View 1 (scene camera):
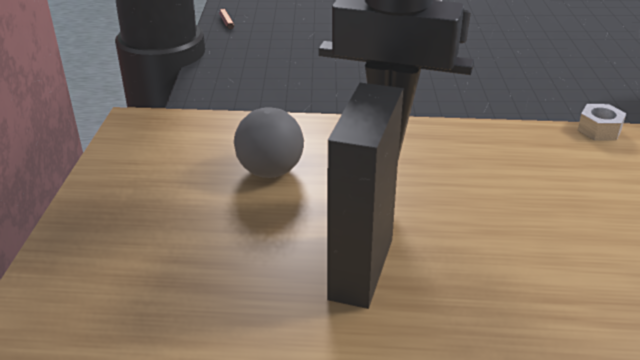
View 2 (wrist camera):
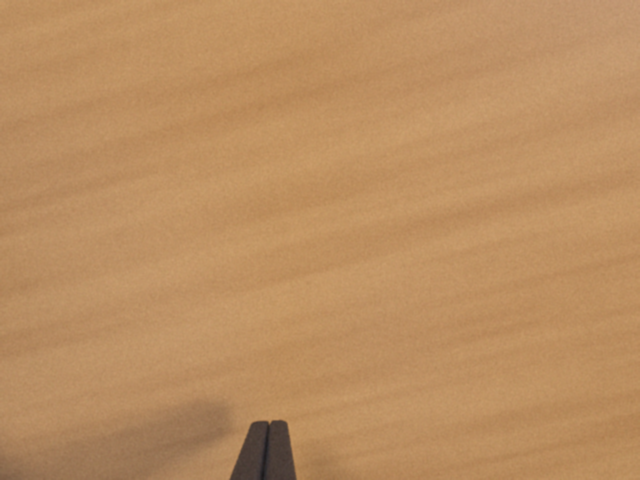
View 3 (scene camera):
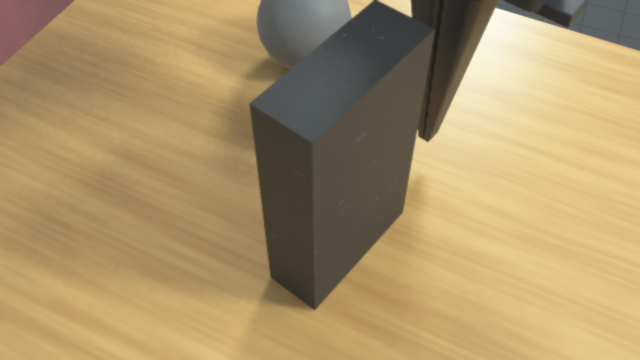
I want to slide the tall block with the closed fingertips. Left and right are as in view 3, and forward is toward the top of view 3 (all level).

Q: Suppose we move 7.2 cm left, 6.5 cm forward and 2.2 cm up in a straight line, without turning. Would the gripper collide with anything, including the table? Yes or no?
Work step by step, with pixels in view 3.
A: Path of the gripper's tip: [427, 135] to [288, 18]
Height above the table: 1.3 cm to 3.5 cm
After 7.0 cm, a finger hits the ball at [328, 43].
Answer: Yes
